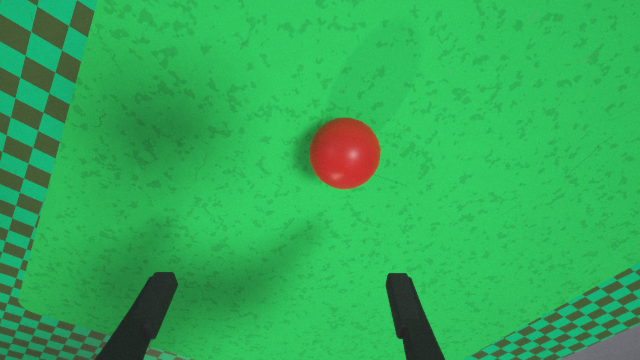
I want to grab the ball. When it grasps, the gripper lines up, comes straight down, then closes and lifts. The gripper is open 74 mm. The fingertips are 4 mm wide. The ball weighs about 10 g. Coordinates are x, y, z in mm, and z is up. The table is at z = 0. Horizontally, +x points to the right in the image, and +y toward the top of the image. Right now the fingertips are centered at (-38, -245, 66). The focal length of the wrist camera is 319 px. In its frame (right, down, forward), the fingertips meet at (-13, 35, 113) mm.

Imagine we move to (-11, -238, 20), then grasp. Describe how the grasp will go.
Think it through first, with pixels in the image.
Open fingertips: (266, 186) and (426, 187)
Their height above the table: 20 mm
Way in: clear.
The fingers overlap it by 5 mm from their tips.
They meet a corner or a slope.
That's too steep for friction to hold.
Answer: It slips out as the fingers close.

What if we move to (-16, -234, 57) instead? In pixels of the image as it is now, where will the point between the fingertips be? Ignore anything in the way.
(343, 236)

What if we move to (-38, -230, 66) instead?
(279, 248)

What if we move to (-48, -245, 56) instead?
(259, 258)

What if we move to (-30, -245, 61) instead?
(305, 266)
